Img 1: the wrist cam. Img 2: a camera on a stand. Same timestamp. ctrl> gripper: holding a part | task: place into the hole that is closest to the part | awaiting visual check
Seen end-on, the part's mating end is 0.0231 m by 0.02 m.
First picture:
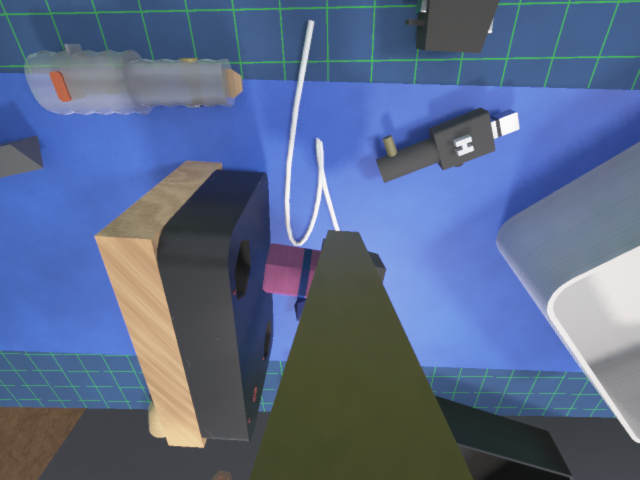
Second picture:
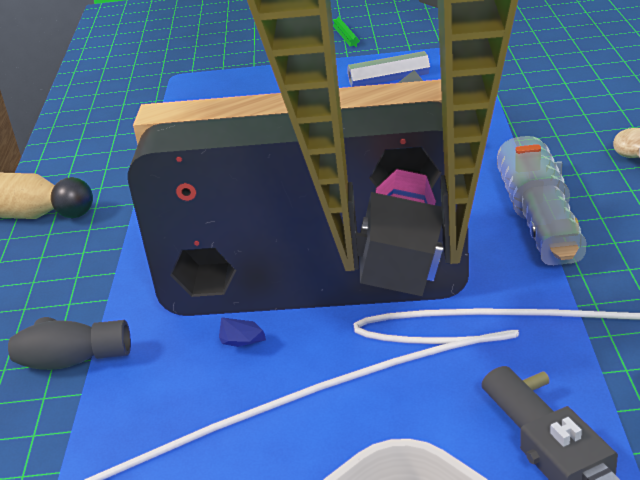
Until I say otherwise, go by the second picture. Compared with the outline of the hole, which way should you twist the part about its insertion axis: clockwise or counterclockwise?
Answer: Twist it counterclockwise.
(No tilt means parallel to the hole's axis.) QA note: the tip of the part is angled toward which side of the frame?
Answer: Right
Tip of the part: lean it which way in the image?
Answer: Left
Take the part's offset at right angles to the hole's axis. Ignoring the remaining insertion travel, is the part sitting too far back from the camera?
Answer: Yes.
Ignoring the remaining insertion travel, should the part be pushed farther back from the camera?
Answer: No.
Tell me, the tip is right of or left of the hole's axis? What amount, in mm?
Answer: 0 mm
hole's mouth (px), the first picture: (243, 268)
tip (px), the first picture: (267, 267)
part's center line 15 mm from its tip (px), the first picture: (301, 273)
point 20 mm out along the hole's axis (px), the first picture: (290, 271)
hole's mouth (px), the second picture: (405, 175)
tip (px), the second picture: (406, 192)
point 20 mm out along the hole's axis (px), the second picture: (407, 202)
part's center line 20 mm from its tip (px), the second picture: (402, 222)
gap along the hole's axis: 10 mm
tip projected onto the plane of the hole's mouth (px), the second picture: (404, 179)
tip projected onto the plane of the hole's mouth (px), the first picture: (244, 266)
